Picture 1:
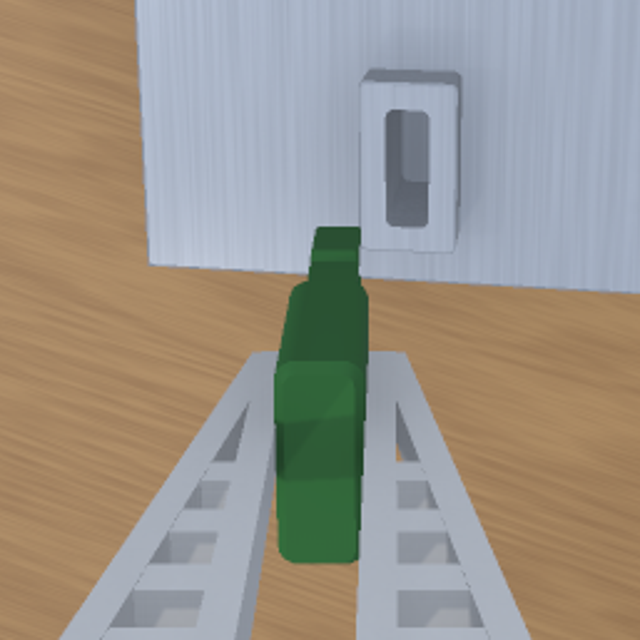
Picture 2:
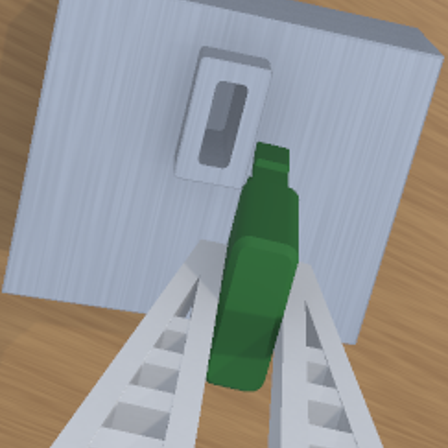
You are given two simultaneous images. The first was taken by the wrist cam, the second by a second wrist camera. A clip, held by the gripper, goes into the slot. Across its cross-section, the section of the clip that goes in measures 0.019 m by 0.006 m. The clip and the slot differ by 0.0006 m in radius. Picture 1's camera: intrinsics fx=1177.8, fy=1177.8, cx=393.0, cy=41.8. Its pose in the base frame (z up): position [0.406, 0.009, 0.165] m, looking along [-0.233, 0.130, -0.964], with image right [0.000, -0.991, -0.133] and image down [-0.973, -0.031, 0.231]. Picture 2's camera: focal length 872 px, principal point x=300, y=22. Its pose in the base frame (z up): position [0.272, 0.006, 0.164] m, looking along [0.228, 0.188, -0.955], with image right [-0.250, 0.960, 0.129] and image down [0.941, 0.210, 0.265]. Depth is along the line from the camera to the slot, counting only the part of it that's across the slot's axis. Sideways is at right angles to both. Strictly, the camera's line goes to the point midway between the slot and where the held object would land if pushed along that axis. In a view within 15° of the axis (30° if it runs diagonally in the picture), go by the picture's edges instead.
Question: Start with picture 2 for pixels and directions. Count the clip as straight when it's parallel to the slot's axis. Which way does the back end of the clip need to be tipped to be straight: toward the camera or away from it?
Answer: The back end needs to be tipped away from the camera.
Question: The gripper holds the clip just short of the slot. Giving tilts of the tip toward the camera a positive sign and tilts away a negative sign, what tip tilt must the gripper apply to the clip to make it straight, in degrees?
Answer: +2.9°
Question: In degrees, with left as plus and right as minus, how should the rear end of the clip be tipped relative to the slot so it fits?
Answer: -7.1°
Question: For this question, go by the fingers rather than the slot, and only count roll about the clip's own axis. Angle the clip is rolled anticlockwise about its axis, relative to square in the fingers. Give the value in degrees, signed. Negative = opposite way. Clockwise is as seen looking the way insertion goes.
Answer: 0.0
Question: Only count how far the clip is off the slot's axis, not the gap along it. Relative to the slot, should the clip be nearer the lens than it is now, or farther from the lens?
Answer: Farther
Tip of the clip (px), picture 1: x=338, y=286
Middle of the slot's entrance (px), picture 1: x=407, y=169
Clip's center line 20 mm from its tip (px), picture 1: x=331, y=360
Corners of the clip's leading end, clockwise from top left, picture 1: x=315, y=226, x=360, y=226, x=361, y=344, x=317, y=344
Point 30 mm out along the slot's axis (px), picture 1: x=380, y=242
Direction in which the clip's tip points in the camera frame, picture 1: [0.00, -0.23, 0.97]
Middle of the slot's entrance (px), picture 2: x=222, y=125
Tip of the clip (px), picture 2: x=262, y=188
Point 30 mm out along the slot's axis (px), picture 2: x=229, y=185
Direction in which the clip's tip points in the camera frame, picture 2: [0.00, -0.23, 0.97]
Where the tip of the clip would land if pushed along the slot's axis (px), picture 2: x=247, y=113
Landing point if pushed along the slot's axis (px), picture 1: x=378, y=190
